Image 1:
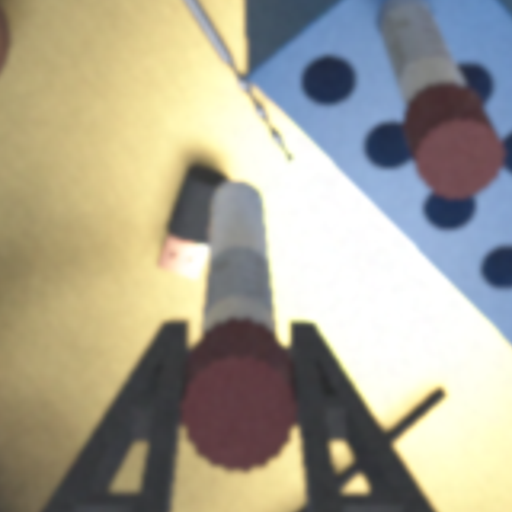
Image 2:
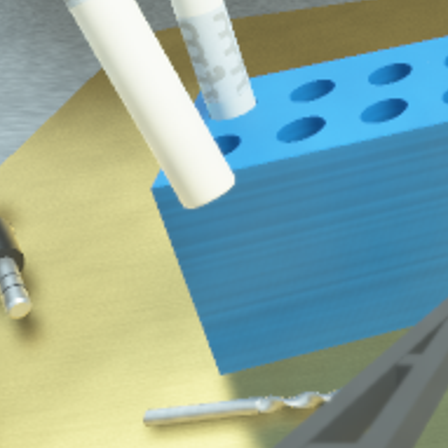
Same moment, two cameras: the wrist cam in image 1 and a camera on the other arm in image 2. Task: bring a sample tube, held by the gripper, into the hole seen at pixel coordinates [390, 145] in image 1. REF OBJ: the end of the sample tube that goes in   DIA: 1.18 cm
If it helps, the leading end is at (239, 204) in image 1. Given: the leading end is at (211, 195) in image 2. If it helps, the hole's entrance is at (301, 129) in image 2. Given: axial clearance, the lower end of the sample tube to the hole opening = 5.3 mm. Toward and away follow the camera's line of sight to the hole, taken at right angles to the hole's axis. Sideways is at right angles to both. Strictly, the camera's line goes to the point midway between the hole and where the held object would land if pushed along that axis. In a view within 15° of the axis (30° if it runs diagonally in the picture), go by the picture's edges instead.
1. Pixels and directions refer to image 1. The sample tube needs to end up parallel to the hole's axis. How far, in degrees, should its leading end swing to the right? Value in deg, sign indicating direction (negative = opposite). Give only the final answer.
+2

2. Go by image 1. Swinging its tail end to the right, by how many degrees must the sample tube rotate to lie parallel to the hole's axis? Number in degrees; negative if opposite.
-2

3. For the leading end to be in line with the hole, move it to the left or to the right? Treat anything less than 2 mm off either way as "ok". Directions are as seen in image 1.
right

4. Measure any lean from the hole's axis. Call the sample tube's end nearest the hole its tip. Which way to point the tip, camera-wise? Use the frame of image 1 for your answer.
Toward the camera.

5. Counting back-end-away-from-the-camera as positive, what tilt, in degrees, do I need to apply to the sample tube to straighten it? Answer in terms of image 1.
18 degrees

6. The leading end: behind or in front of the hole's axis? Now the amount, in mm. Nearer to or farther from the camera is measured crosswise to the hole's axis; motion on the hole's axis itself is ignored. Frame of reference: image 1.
6.3 mm behind

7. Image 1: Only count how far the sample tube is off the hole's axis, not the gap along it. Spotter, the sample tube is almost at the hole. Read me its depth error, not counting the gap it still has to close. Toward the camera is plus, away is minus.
-6.3 mm
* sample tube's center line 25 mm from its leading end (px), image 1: (239, 236)
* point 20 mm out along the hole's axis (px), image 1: (404, 194)
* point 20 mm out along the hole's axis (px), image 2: (280, 62)
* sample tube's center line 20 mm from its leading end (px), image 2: (168, 120)
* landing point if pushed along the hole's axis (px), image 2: (218, 214)
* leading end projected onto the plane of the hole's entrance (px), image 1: (239, 191)
